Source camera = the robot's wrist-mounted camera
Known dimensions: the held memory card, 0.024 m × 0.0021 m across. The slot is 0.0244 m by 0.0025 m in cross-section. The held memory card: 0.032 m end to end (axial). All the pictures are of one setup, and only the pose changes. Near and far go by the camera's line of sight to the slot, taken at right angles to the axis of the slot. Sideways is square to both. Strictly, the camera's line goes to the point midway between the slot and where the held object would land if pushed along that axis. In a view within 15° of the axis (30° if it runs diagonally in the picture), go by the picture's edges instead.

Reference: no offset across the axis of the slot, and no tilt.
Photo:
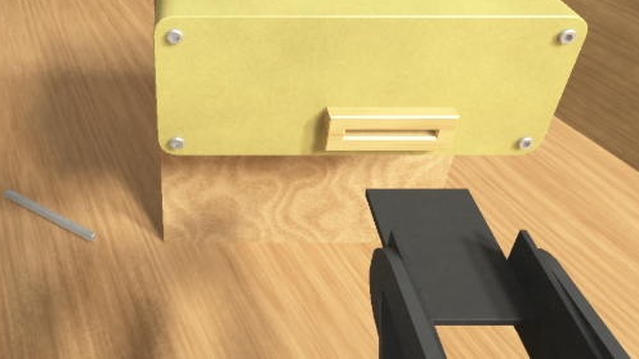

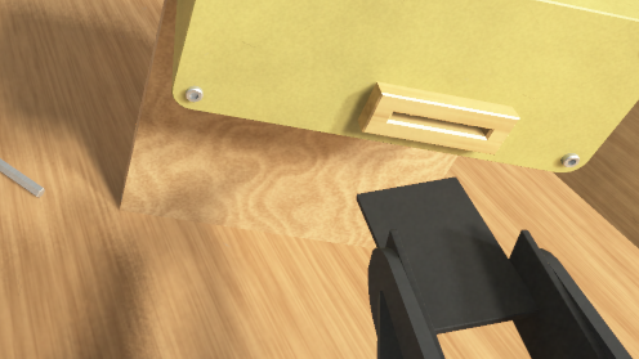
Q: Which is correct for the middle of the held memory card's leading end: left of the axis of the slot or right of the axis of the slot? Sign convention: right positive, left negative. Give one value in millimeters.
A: -13
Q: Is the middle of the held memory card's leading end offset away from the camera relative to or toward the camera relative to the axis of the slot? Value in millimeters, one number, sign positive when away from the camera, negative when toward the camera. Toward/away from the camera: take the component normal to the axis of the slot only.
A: 8
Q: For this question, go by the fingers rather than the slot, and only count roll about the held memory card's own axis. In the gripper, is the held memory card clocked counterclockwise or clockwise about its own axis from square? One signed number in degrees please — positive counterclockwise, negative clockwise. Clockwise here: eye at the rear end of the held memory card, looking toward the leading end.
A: 6.7
